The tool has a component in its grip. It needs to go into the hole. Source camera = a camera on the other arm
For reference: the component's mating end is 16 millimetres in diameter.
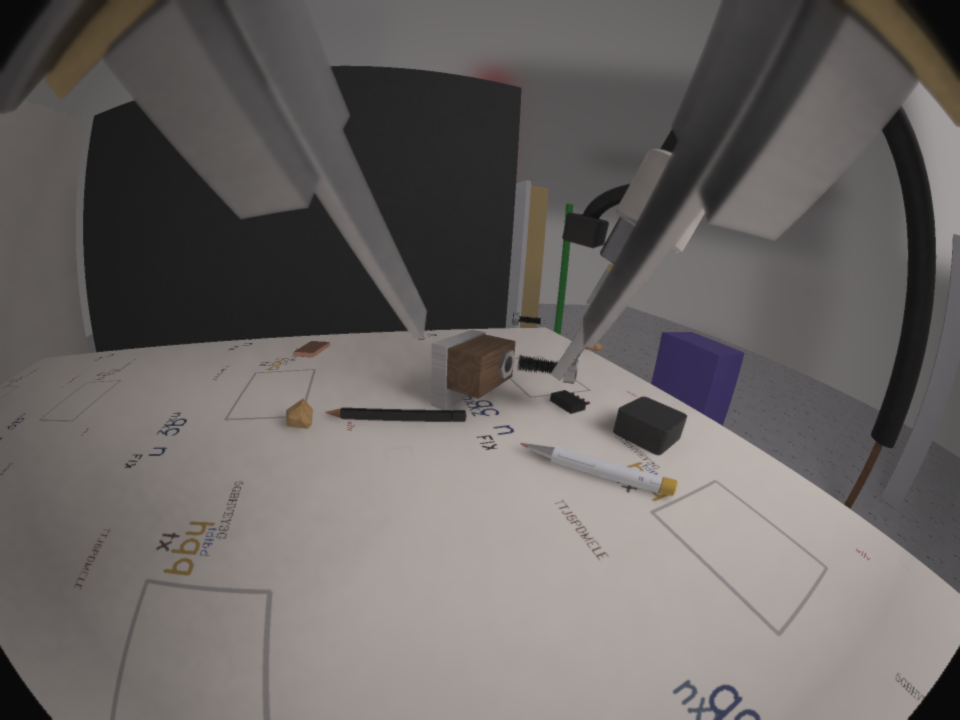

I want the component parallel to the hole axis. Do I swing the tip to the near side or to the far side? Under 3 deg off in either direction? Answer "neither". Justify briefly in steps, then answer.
If it were straight, the component would be seen about 68° from end-on
It's seen about 84° from end-on
Its rear end leans 84 - 68 = 16° to the far side, so its tip points to the near side
=> far side
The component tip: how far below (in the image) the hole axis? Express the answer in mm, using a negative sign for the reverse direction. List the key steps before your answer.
Tip at (518, 362), hole at (508, 364)
Gap along the axis ≈ 8.4 mm
Pushed straight in, it lands at (510, 360)
Its miss has a component of 4.2 px toward the top of the picture
Scale that way ≈ 1.06 px/mm
Offset = 4.2 / 1.06 = 4.0 mm
=> -4.0
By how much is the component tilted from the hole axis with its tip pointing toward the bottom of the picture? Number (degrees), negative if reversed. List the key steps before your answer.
Tip at (518, 362)
50 mm back along its center line: (571, 370)
If it were straight, that would be at (569, 375)
The difference has a component of 5.6 px toward the top of the picture
At about 1.11 px/mm, that's 5.6 / 1.11 = 5.0 mm
Its rear end leans asin(5.0 / 50) = 6° that way, so its tip points toward the bottom of the picture
=> 6
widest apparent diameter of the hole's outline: 17 px
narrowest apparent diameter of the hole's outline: 7 px
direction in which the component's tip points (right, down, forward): [-0.97, -0.14, 0.22]
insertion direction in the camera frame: [-0.85, -0.22, 0.47]
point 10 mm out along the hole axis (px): (518, 366)
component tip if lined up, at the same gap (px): (516, 366)
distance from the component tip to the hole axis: 4.9 mm
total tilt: 17 deg
